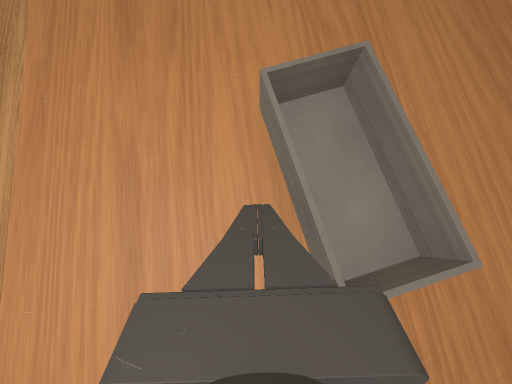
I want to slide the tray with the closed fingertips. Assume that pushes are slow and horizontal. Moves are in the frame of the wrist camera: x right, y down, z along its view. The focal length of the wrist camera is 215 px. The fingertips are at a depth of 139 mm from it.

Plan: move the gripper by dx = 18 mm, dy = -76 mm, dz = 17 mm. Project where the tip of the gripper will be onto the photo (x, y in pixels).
(281, 104)

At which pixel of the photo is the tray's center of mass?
(342, 170)

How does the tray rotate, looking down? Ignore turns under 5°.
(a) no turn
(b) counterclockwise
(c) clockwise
c

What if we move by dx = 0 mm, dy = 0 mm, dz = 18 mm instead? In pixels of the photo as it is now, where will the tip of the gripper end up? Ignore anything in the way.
(257, 209)

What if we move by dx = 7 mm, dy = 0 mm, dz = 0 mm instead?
(268, 211)

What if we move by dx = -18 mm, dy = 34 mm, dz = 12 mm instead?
(231, 258)

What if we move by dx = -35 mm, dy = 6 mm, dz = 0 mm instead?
(202, 220)
